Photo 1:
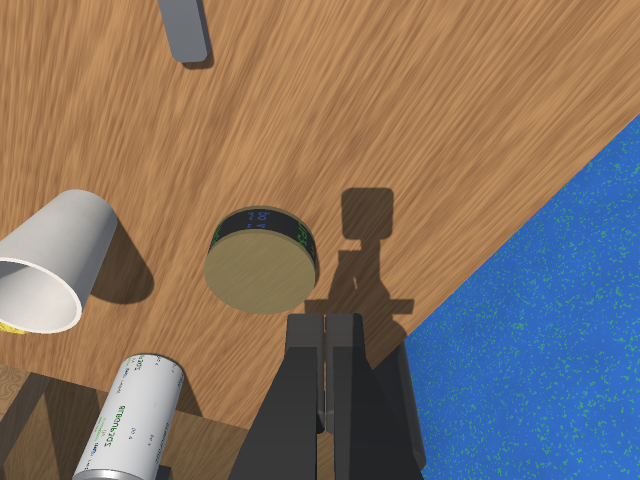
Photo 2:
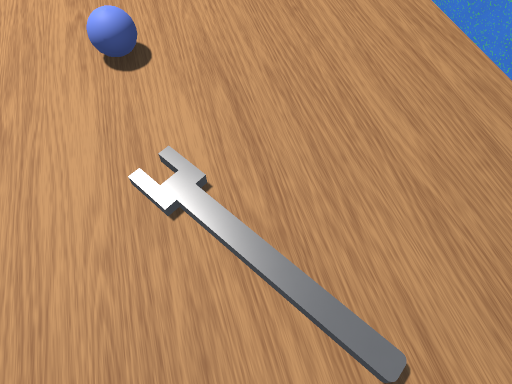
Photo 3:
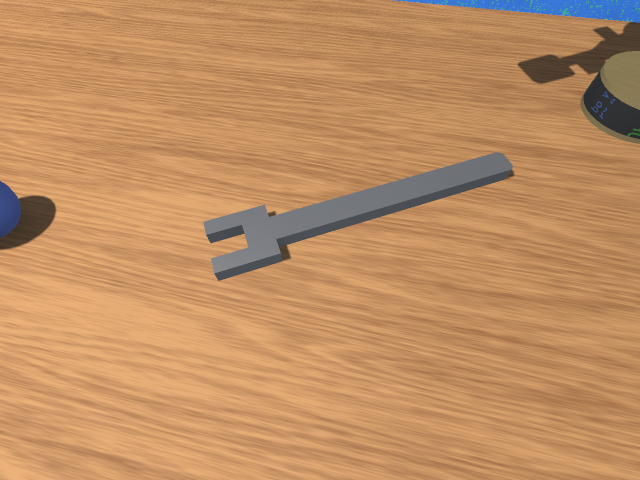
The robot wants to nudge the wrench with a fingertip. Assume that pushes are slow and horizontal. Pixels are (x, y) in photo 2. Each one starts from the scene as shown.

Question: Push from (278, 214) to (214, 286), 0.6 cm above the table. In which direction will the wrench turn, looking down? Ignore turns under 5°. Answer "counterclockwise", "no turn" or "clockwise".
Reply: clockwise

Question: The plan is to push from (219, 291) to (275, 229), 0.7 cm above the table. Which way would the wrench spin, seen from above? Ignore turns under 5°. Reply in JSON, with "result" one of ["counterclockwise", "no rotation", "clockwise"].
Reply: {"result": "counterclockwise"}

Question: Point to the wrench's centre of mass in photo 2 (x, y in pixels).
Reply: (244, 243)

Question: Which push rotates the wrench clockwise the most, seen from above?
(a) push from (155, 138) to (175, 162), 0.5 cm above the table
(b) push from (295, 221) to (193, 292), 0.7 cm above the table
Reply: (b)

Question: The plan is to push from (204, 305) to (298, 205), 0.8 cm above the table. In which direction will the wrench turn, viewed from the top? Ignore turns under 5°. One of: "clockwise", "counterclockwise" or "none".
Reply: counterclockwise

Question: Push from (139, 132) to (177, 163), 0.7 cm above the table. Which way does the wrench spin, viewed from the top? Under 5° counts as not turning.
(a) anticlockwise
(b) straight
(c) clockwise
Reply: b
